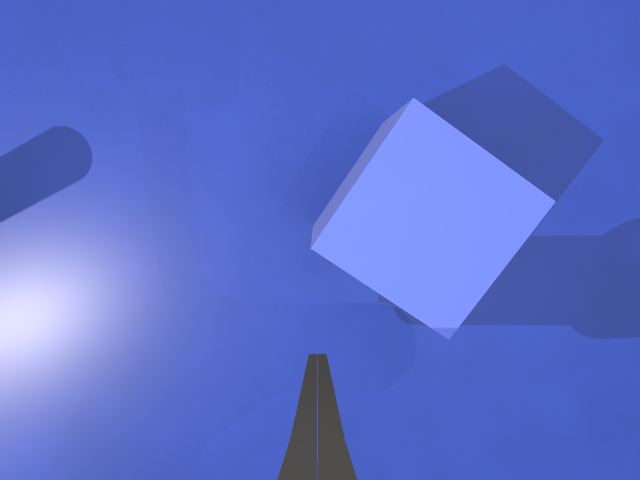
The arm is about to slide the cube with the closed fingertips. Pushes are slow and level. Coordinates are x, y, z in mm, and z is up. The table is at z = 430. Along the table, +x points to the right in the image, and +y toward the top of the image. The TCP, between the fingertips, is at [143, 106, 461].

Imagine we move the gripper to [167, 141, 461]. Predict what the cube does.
It slides along with almost no turn.
